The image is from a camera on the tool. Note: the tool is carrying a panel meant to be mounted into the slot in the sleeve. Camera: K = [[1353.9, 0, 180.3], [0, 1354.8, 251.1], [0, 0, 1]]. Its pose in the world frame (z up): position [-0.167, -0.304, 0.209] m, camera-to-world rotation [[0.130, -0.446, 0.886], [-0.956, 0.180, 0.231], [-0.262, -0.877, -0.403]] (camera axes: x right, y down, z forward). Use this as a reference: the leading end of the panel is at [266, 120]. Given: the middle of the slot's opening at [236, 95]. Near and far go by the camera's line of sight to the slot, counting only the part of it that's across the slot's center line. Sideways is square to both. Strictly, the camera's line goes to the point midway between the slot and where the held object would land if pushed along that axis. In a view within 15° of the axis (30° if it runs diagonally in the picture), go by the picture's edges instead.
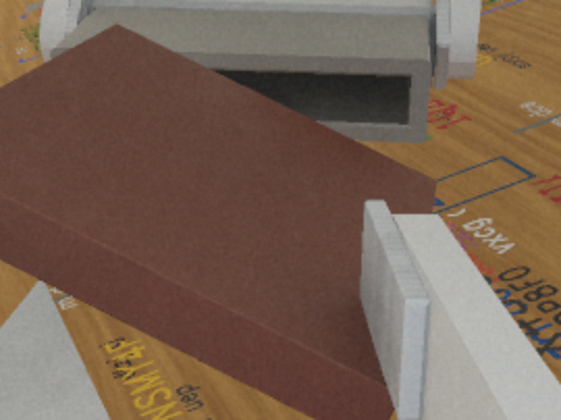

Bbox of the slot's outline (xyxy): [67, 65, 411, 125]
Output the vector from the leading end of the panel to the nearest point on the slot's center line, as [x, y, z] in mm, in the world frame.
[0.2, 5.9, 1.8]
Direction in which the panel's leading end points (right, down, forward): [0.22, -0.30, 0.93]
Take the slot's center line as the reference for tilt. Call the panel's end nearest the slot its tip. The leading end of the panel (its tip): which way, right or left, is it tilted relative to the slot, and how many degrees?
Right, 5°
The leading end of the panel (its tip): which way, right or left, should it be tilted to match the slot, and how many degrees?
Left, 5°
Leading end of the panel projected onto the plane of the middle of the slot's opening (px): [274, 98]
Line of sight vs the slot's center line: 16°
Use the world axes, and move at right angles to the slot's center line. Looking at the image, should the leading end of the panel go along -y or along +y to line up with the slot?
+y
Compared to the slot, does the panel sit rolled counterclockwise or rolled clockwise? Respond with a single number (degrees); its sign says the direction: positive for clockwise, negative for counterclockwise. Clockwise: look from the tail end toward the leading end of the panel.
23
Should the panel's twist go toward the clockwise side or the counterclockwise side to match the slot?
counterclockwise
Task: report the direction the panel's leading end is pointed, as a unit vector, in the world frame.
[0.98, -0.05, -0.17]
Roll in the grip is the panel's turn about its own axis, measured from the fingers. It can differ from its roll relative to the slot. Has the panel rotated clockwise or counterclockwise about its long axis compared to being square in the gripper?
Clockwise
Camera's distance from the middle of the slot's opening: 21.9 cm
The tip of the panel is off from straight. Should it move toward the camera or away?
toward
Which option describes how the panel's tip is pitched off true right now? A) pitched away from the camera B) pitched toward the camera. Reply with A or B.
A
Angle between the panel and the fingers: 13°
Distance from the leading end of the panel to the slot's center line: 6.2 mm
